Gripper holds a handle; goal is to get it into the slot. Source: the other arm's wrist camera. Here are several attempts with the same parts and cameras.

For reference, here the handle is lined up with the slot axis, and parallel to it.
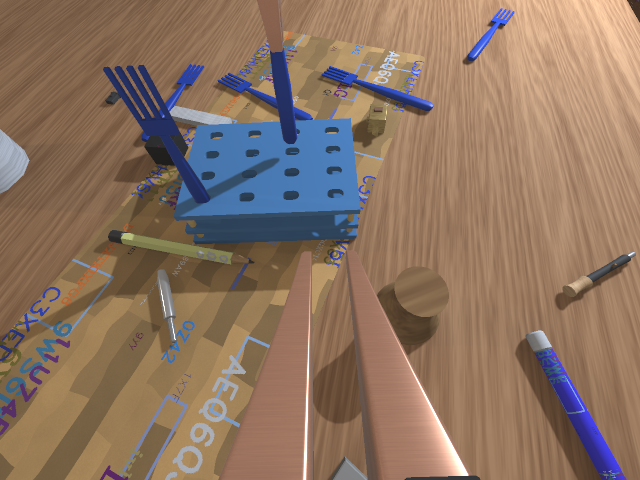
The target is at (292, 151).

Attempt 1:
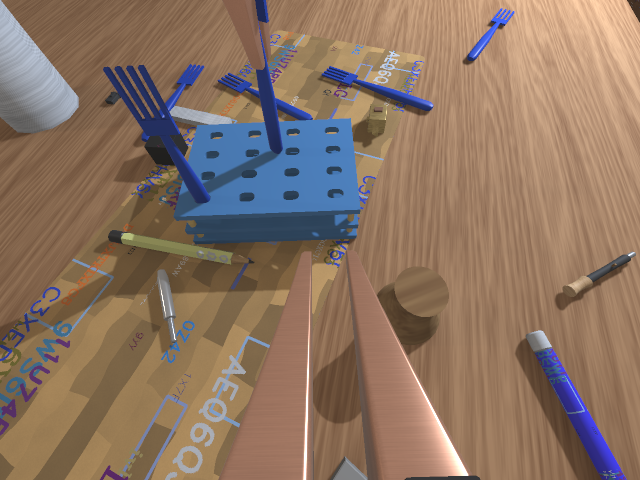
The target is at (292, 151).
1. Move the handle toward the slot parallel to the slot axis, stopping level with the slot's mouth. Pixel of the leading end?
(277, 151)
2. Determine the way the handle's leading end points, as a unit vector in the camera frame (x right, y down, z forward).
[0.02, 0.49, 0.87]
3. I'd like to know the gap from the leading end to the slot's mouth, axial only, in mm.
0.2 mm

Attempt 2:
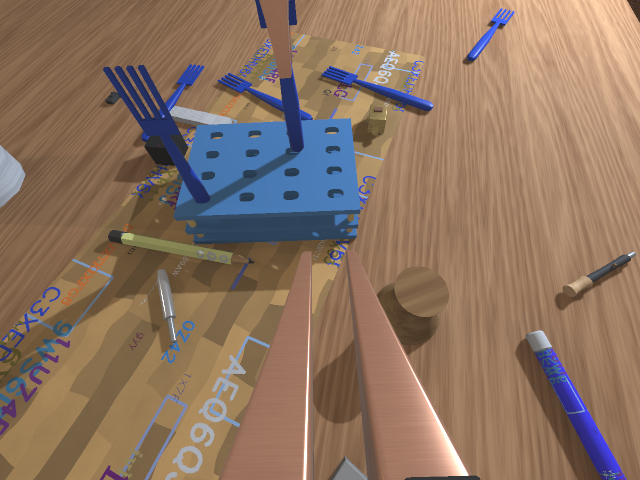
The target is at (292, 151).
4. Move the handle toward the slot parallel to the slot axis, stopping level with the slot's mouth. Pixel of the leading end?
(297, 151)
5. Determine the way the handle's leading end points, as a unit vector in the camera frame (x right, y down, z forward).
[0.04, 0.40, 0.92]
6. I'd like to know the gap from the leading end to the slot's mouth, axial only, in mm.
1.2 mm

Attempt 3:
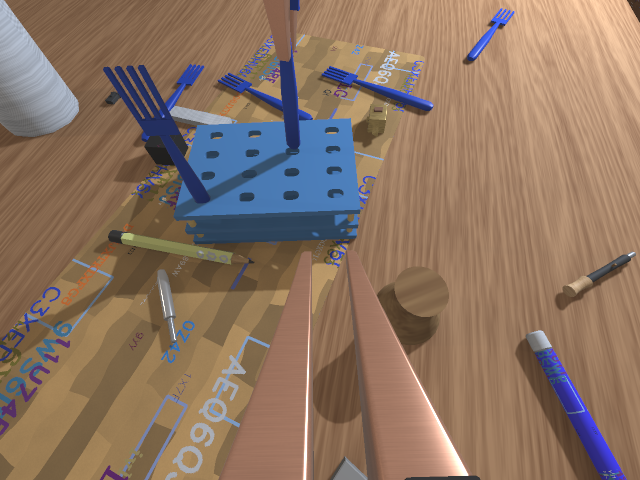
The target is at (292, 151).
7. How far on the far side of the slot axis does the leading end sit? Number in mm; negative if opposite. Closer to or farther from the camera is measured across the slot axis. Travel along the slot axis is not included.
0.3
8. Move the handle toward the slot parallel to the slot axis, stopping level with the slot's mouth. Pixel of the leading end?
(294, 150)
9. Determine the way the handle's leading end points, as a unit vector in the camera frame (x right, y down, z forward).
[0.00, 0.50, 0.86]
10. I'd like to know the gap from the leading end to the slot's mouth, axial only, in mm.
3.5 mm

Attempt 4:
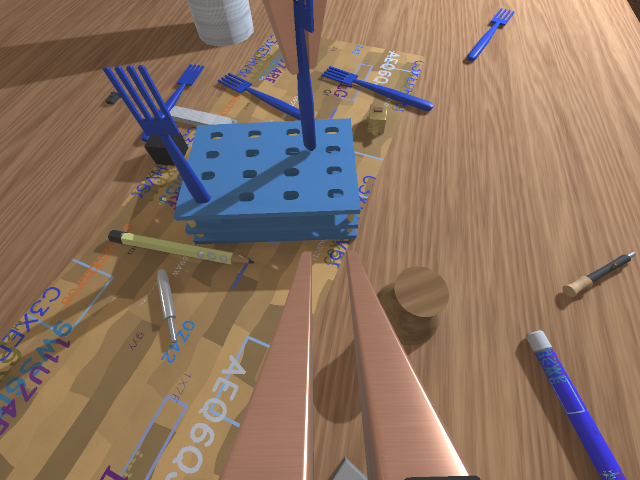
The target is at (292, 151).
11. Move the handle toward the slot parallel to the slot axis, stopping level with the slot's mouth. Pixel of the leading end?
(310, 150)
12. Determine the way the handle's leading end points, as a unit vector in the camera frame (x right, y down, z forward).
[0.04, 0.38, 0.93]
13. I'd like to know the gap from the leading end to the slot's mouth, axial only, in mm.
2.1 mm

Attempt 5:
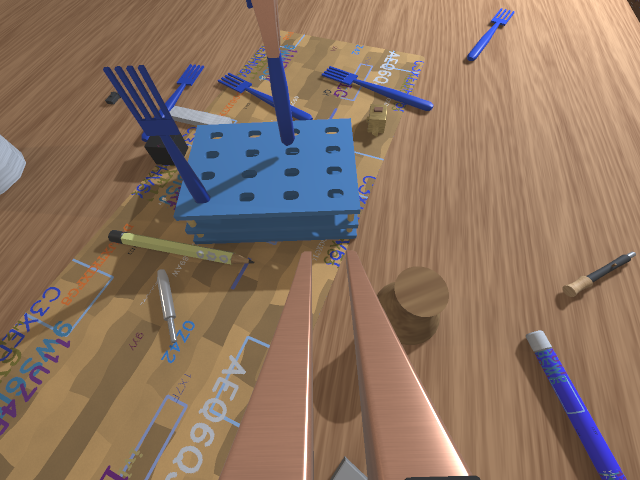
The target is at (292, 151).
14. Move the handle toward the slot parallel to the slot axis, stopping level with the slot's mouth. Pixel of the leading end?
(289, 151)
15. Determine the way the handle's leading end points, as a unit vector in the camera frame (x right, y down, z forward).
[0.04, 0.46, 0.89]
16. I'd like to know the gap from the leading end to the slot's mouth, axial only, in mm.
8.4 mm
